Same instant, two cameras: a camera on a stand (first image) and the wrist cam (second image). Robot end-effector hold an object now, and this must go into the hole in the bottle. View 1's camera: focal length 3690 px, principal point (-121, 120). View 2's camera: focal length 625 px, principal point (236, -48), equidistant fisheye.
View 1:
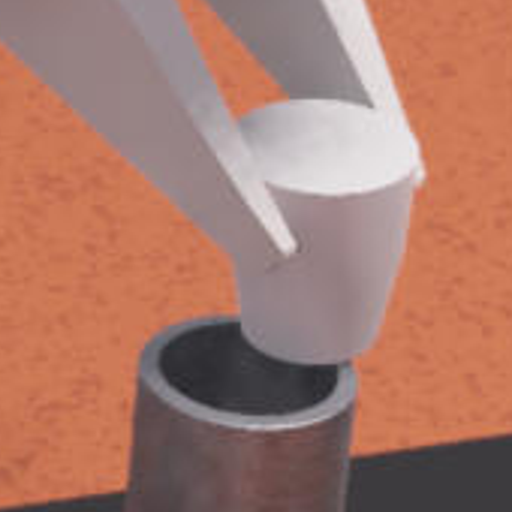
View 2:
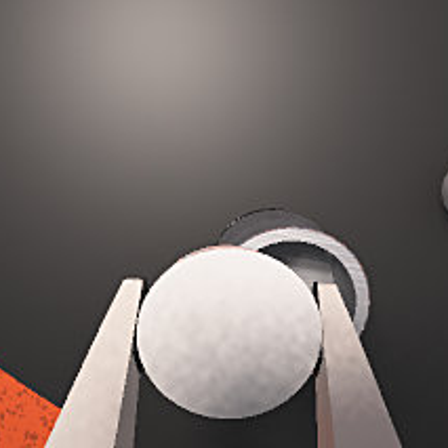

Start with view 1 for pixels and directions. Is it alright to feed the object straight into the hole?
No. Tilt the object's back end 3° away from the camera, pivoting on its leading end. Shift the object 8.9 mm left and 11.7 mm toward the camera. Then push it straight in.
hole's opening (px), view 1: (248, 368)
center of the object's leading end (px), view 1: (308, 327)
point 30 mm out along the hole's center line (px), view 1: (265, 203)
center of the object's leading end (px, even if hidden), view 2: (222, 301)
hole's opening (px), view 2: (290, 304)
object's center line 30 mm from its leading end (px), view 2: (228, 331)
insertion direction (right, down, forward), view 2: [0.00, 0.38, 0.93]
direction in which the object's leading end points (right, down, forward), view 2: [-0.06, 0.37, 0.93]
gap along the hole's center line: 2.1 mm
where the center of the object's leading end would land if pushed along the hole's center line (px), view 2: (222, 300)
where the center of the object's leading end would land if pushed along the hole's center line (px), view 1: (307, 338)
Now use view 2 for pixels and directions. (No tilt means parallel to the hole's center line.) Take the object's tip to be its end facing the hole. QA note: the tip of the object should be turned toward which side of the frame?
Right
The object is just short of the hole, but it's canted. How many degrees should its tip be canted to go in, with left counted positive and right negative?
-3°
